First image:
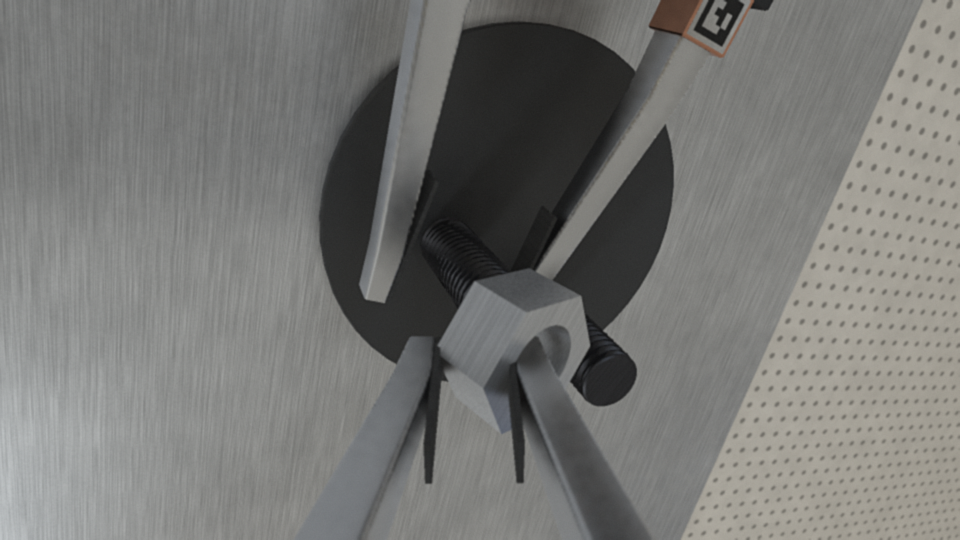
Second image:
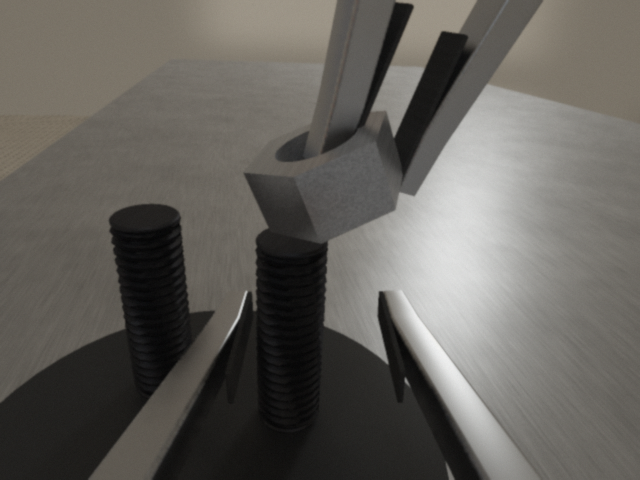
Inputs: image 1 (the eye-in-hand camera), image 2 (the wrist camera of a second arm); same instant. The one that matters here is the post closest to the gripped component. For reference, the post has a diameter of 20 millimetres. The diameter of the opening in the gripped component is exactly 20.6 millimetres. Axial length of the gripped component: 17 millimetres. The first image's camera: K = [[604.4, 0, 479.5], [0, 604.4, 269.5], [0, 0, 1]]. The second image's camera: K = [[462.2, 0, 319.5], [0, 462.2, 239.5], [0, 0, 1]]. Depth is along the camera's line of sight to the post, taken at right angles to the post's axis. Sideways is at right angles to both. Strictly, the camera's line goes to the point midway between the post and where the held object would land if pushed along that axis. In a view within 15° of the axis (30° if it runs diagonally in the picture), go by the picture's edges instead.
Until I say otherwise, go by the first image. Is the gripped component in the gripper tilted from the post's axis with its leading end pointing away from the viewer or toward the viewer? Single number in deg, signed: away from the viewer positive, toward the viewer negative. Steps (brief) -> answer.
Leading end at x=491, y=332
10 mm back along its center line: x=519, y=351
If it were straight, that would be at x=506, y=353
The difference has a component of 8.4 px away from the viewer
At about 3.26 px/mm, that's 8.4 / 3.26 = 2.6 mm
Its back end leans asin(2.6 / 10) = 15° that way, so its leading end points toward the viewer
=> -15

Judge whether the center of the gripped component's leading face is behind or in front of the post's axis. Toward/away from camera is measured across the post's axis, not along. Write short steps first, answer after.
The first image: leading end at x=491, y=332, post at x=511, y=324
The second image: leading end at x=337, y=202, post at x=292, y=238
Let g be the gap along the axis, d the offset away from the first image's camera, and s the offset to the right in the first image
s ≈ -5.3 mm
In the first image it looks -1.5 mm out along the axis: 0.61 g + 0.79 d + 0.02 s = -1.5
In the second image it looks 9.1 mm out along the axis: 0.91 g + 0.25 d - 0.34 s = 9.1
Solving: g = 10.8 mm, d = -10.1 mm
=> in front

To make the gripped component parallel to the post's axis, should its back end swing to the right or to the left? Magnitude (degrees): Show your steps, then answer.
Leading end at x=491, y=332
10 mm back along its center line: x=519, y=351
If it were straight, that would be at x=506, y=353
The difference has a component of 11.8 px to the right
At about 4.22 px/mm, that's 11.8 / 4.22 = 2.8 mm
Its back end leans asin(2.8 / 10) = 16° that way, so its leading end points to the left
=> 16 degrees left

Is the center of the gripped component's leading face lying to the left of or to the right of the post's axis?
left
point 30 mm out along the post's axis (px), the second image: x=294, y=123
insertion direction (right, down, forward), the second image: [-0.04, 0.90, 0.43]
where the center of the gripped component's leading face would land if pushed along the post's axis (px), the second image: x=335, y=241
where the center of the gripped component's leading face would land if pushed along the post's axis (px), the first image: x=476, y=311
